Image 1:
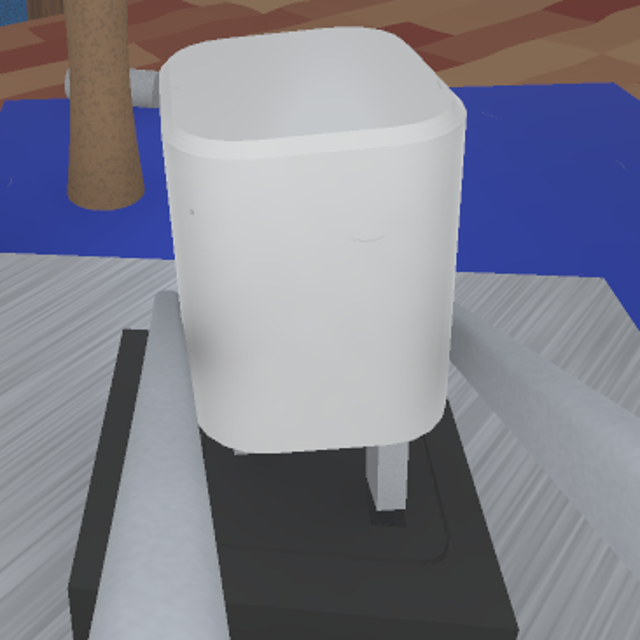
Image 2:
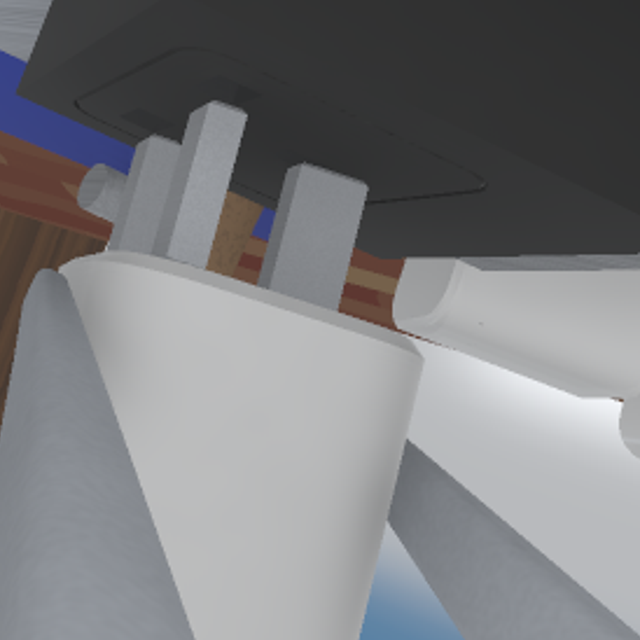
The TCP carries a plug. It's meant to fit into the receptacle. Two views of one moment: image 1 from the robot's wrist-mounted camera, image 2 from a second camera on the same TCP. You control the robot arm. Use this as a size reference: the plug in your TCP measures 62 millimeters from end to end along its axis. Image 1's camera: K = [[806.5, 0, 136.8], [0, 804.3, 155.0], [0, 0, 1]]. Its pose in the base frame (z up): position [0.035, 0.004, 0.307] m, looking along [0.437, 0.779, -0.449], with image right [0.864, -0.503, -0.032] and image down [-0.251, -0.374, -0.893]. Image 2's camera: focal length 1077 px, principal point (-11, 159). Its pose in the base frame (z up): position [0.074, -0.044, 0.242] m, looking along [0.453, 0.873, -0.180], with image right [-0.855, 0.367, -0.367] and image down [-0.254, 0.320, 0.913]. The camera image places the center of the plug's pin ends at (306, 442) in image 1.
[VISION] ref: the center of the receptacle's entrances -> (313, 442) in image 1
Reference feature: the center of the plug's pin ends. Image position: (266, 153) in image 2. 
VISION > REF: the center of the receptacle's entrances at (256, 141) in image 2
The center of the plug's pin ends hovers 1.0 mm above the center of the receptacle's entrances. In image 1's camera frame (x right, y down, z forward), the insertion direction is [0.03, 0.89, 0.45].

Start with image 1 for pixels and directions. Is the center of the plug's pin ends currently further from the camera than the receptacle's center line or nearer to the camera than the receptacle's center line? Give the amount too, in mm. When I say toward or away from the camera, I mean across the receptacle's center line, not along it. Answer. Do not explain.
Nearer, 1.1 mm
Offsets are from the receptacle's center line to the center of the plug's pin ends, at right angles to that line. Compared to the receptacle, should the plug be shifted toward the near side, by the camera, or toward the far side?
Toward the far side, 1.1 mm.
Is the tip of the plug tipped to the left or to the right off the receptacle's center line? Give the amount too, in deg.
Right, 5 degrees
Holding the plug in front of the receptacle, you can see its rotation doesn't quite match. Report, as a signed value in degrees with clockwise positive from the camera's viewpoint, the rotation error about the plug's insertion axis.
-6 degrees
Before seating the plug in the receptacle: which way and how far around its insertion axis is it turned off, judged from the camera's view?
counterclockwise 6°
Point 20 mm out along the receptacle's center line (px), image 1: (322, 344)
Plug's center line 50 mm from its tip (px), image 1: (298, 161)
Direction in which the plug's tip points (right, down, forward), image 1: [0.11, 0.89, 0.43]
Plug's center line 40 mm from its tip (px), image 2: (171, 507)
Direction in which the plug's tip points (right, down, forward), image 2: [0.29, -0.94, 0.16]
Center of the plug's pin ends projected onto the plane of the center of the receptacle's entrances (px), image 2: (269, 144)
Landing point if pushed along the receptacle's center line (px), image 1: (305, 446)
